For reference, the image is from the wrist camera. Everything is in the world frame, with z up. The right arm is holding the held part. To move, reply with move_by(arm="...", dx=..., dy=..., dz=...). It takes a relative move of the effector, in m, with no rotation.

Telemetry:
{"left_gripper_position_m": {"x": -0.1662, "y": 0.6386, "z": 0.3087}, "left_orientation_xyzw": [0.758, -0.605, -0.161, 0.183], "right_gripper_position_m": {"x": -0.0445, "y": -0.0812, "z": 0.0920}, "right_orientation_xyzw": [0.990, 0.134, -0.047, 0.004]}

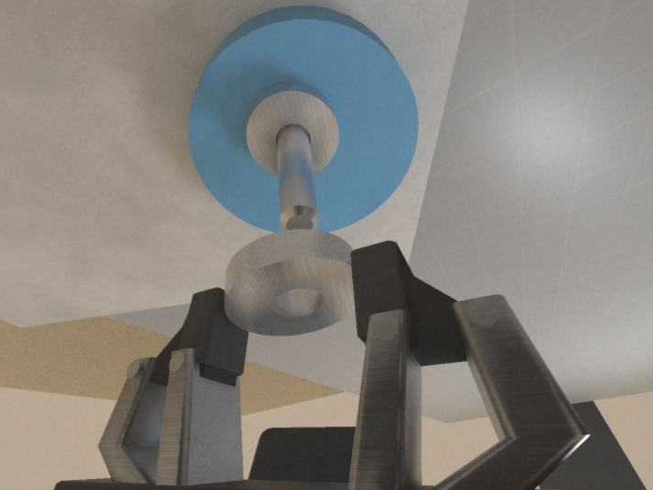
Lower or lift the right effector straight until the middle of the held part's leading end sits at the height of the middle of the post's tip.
move_by(arm="right", dx=0.0000, dy=0.0000, dz=-0.0168)
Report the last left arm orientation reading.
[0.758, -0.605, -0.161, 0.183]
